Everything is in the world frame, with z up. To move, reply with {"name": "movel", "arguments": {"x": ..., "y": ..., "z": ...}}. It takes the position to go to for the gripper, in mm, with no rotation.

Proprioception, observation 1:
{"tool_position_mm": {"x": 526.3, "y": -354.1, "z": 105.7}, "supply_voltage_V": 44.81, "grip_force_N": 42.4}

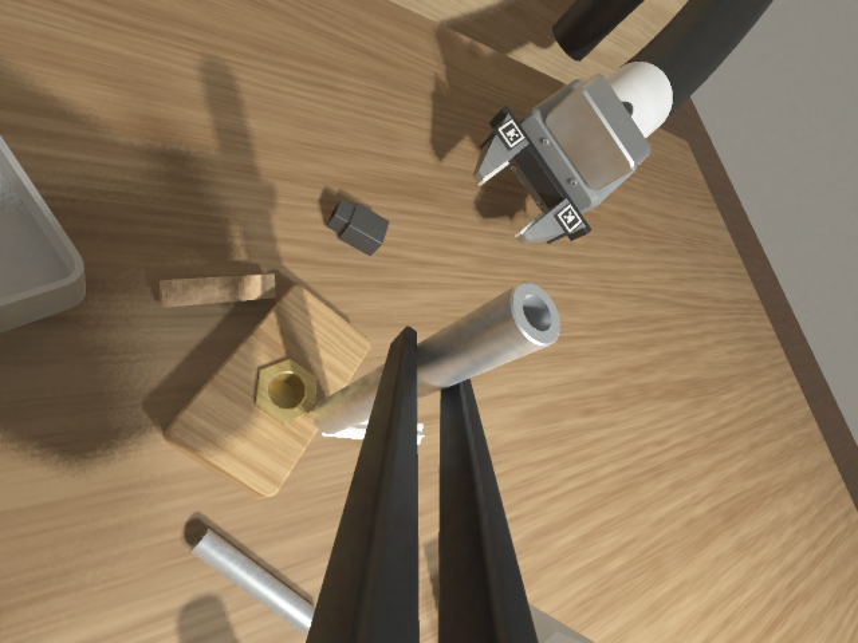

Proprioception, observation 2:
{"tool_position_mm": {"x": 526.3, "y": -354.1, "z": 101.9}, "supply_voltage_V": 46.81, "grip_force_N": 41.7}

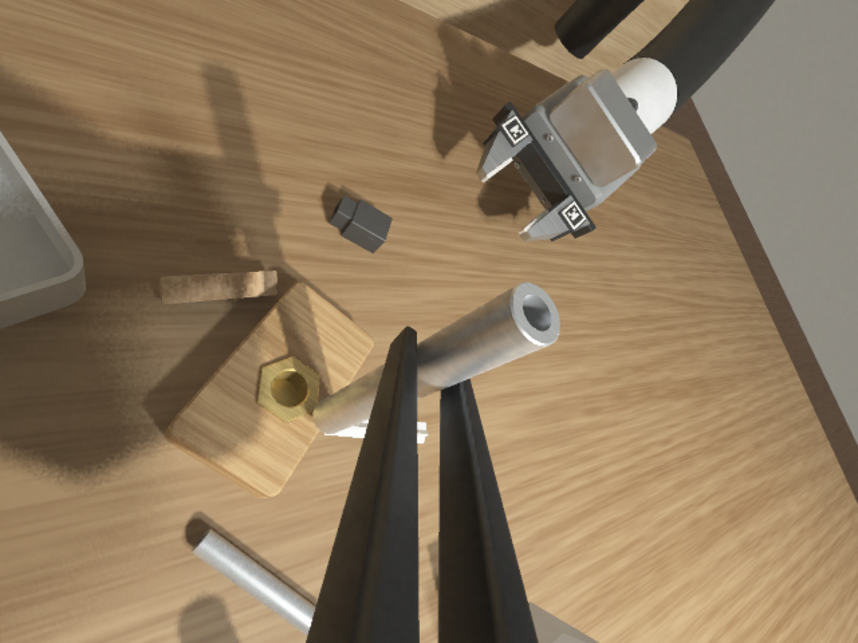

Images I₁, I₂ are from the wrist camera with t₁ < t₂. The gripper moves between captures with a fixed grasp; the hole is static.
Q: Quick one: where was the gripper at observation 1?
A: {"x": 526.3, "y": -354.1, "z": 105.7}
